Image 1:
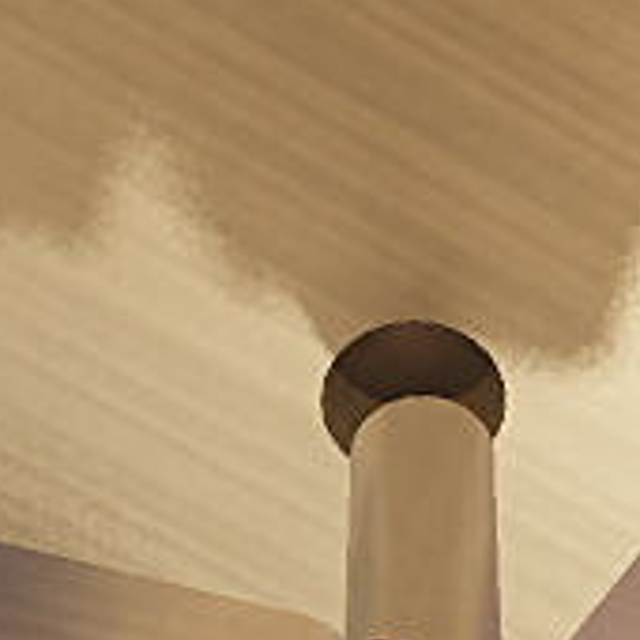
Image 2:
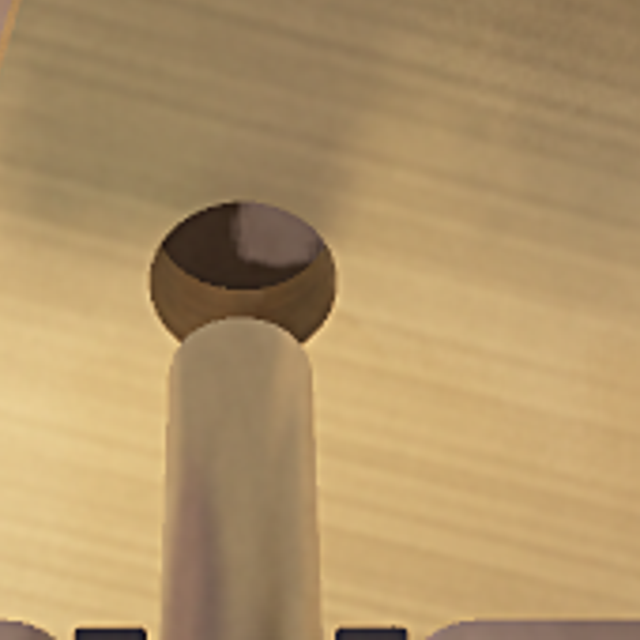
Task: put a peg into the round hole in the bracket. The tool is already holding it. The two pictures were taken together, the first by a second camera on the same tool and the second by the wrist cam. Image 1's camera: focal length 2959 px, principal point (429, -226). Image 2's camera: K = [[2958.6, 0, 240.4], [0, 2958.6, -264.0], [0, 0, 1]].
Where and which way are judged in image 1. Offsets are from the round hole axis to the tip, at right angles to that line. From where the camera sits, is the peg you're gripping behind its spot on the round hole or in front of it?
In front

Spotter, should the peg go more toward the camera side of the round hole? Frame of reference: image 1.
No

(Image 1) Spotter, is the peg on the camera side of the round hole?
Yes
